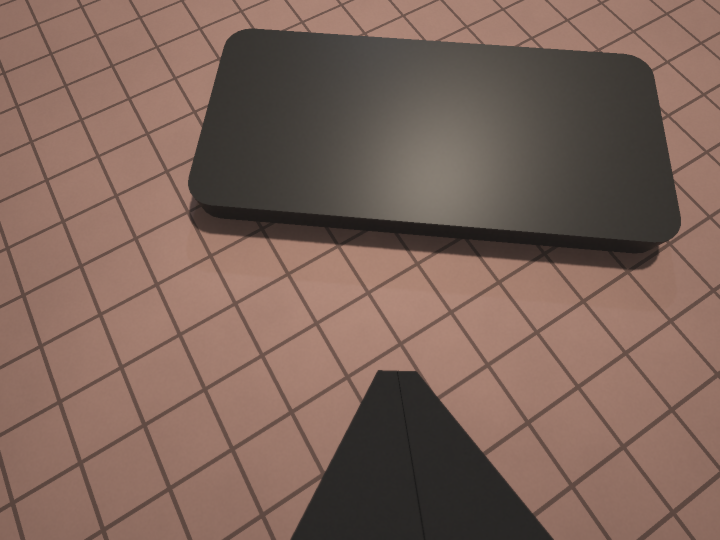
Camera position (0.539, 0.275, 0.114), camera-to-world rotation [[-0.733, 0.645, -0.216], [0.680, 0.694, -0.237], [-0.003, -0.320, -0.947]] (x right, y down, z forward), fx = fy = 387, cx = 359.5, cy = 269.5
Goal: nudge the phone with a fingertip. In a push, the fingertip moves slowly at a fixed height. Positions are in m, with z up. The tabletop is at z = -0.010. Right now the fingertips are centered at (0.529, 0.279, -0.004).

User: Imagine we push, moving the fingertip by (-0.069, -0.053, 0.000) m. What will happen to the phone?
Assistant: It slides along with almost no turn.
